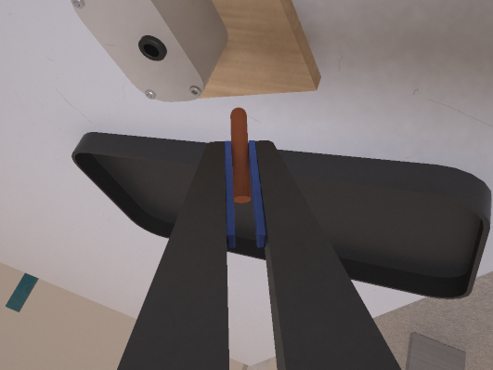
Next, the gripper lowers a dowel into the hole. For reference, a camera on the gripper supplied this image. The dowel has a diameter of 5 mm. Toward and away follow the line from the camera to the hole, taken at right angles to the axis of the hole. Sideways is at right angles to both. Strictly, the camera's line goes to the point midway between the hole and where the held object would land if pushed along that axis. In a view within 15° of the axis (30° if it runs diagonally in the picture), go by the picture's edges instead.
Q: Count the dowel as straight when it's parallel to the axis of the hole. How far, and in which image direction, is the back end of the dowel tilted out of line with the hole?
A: 21° to the right
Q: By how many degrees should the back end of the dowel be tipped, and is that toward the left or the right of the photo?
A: 21°, toward the left.
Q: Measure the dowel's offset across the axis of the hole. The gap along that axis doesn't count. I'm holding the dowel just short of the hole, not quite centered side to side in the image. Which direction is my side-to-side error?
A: Rightward.
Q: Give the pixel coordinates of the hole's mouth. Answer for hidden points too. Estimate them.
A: [151, 51]
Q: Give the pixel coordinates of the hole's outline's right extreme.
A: [158, 55]
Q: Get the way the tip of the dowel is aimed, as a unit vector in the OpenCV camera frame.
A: [-0.01, -0.89, 0.46]
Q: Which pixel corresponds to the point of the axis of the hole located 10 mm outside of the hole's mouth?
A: [138, 72]
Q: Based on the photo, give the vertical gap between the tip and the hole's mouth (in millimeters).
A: 11.5
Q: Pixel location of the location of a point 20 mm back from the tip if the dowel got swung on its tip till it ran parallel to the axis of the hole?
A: [215, 161]
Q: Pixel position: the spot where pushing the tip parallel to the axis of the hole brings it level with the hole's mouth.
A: [249, 82]
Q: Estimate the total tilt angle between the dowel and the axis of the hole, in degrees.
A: 21
